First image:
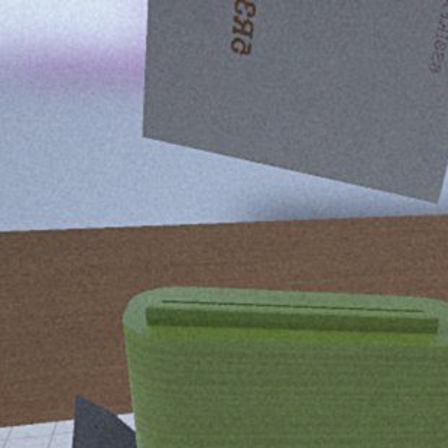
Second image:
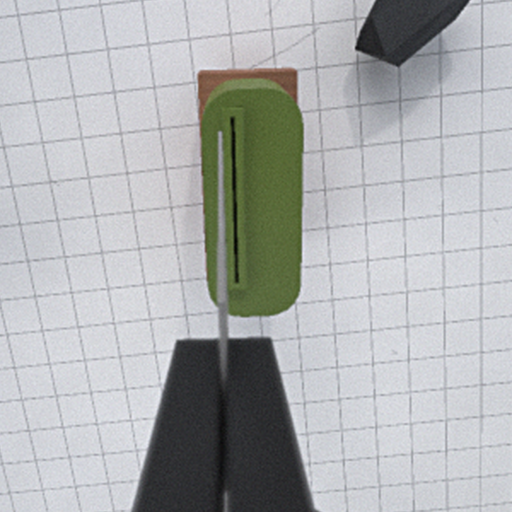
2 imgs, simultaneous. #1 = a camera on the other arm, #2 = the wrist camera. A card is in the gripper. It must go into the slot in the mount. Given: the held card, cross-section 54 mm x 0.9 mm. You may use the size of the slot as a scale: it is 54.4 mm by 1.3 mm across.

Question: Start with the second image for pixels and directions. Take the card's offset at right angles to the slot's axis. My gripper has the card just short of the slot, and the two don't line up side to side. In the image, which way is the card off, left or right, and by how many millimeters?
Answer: Left, 3.5 mm

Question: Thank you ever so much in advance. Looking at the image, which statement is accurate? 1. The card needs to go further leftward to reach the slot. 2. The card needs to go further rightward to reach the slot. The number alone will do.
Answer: 2

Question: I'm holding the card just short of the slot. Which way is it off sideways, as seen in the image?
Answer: Left.

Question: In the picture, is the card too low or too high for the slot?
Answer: It's too high in the picture.

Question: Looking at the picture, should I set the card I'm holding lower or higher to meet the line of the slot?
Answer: lower

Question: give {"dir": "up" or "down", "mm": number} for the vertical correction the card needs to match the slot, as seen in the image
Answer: {"dir": "down", "mm": 0.7}

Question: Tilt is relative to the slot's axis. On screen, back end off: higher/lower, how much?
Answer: Lower, 7°

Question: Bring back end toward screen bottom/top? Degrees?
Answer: Toward screen top, 7°

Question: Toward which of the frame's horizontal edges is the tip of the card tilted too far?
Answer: Toward the top edge
